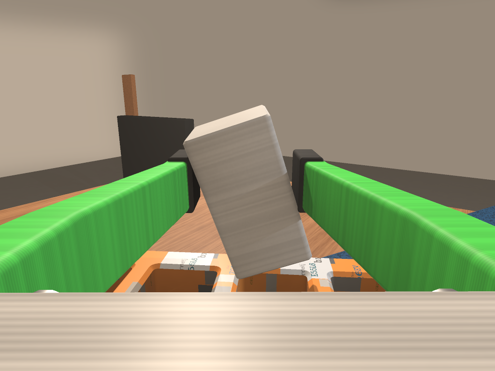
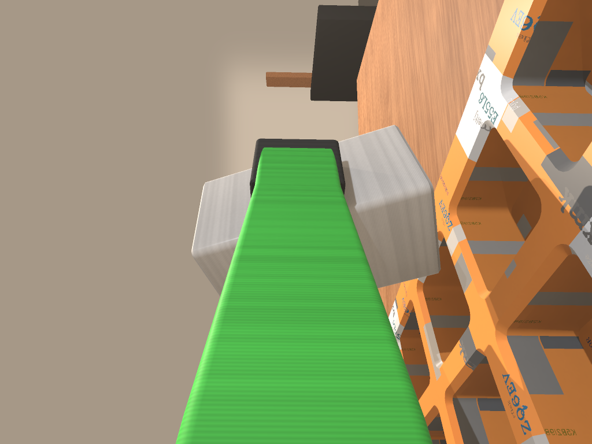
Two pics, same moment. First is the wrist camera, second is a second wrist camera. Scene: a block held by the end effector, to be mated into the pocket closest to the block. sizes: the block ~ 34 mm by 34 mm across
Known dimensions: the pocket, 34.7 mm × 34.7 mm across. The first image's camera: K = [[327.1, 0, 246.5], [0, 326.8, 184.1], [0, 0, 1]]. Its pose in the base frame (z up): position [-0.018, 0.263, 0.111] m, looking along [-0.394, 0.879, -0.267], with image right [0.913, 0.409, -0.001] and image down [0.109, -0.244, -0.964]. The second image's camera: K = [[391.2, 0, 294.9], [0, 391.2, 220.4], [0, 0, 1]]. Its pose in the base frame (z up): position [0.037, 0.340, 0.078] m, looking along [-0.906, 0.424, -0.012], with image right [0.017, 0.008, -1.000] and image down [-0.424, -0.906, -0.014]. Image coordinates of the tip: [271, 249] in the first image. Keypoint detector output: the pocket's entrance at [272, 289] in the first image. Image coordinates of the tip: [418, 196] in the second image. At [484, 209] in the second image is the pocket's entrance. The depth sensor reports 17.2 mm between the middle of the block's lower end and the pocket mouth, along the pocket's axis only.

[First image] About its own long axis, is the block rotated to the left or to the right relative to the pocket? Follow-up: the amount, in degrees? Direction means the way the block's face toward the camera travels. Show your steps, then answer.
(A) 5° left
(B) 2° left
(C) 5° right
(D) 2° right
Across its tip, its midline runs from [238, 259] to [304, 240]
Matched to the pocket, that would run from [239, 257] to [304, 241]
So it's rolled about 5° to the right
Answer: C

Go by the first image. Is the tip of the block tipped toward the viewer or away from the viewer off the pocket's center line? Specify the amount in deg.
6° away

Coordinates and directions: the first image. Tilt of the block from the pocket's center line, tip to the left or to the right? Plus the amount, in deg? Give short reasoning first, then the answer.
Tip at [271, 249]
50 mm back along its center line: [237, 152]
If it were straight, that would be at [273, 144]
The difference has a component of 35.1 px to the left
At about 2.33 px/mm, that's 35.1 / 2.33 = 15.1 mm
Its back end leans asin(15.1 / 50) = 18° that way, so its tip points to the right
Answer: 18° right

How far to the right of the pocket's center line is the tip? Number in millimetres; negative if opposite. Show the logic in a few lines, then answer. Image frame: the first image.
Tip at [271, 249], pocket at [272, 289]
Gap along the axis ≈ 17.2 mm
Pushed straight in, it lands at [270, 281]
Its miss has a component of 2.4 px to the left
Scale that way ≈ 2.1 px/mm
Offset = 2.4 / 2.1 = 1.1 mm
Answer: -1.1

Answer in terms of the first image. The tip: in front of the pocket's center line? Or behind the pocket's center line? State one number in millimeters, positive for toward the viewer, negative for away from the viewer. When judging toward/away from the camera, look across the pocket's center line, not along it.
-6.4

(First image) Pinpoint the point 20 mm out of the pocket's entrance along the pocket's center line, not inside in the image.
[273, 250]

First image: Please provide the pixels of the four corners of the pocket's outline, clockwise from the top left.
[240, 268], [306, 271], [314, 315], [231, 311]

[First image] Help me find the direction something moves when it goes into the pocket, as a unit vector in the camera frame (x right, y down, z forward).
[0.00, 0.96, 0.27]

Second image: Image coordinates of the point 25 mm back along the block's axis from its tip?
[337, 219]

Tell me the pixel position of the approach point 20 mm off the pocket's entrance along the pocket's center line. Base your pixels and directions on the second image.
[414, 208]

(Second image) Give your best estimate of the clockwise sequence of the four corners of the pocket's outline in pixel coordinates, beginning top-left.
[486, 123], [538, 208], [482, 295], [449, 210]

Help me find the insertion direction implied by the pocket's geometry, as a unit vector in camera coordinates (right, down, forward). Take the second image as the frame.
[1.00, 0.01, 0.01]

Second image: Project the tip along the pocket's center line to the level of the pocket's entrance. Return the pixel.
[475, 197]

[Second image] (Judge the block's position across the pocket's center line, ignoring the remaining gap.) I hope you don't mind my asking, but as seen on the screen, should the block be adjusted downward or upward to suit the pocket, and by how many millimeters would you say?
Downward, 3.5 mm

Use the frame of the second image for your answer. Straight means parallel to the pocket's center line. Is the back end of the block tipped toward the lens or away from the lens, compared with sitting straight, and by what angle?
Away from the lens, 8°

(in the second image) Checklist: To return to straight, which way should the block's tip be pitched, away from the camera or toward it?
The tip should be pitched 8° away from the camera.
